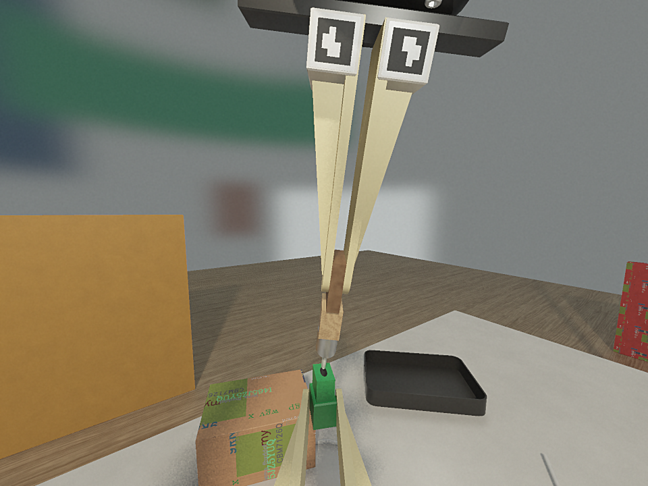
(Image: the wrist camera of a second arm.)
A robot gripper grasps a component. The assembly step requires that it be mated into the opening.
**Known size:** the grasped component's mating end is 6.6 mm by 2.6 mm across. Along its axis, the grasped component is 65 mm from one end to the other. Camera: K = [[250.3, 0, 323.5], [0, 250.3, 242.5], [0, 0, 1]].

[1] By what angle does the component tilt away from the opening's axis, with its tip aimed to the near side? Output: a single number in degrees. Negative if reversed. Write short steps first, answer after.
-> If it were straight, the component would be seen about 53° from end-on
It's seen about 46° from end-on
Its rear end leans 53 - 46 = 7° to the near side, so its tip points to the far side
So: -7
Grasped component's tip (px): x=323, y=364
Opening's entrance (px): x=323, y=371
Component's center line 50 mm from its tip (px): x=334, y=284
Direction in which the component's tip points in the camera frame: [-0.11, 0.94, 0.31]
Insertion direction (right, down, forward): [-0.03, 0.98, 0.18]
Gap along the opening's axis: 3.2 mm
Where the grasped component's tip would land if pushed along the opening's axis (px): x=323, y=369
